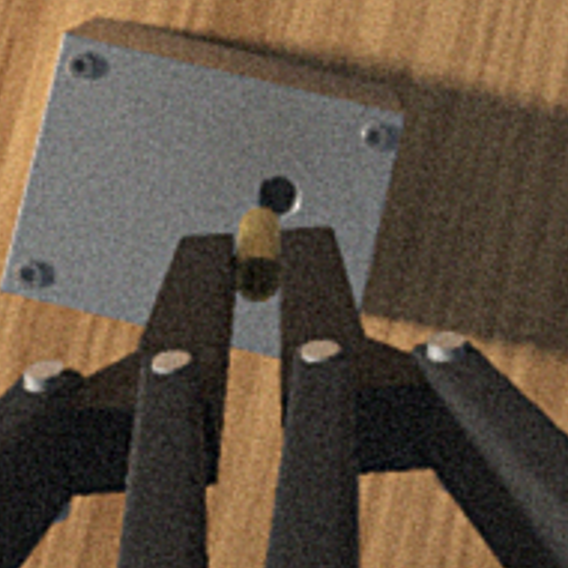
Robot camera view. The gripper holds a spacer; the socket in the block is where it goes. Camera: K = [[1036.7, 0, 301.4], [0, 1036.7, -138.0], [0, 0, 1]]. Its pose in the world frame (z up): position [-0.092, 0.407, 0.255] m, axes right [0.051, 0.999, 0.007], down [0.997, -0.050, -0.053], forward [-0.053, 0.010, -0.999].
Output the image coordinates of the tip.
[260, 228]
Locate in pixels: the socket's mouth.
[278, 196]
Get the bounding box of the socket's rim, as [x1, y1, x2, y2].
[258, 176, 298, 216]
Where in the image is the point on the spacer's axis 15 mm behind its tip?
[258, 258]
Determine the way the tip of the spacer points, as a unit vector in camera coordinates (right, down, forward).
[-0.02, 0.01, 1.00]
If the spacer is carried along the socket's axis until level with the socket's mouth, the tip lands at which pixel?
[263, 195]
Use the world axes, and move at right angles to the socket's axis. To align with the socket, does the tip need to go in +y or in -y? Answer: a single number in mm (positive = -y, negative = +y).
-3
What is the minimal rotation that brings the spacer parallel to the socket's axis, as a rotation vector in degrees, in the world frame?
[1, -3, 0]
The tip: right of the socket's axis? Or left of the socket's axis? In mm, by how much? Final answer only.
3 mm left
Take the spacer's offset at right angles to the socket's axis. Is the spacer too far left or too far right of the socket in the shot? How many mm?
Left, 3 mm
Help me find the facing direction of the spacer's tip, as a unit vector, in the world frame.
[-0.04, -0.01, -1.00]
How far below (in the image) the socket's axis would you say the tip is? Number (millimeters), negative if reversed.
0
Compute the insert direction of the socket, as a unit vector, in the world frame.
[0.00, 0.00, -1.00]
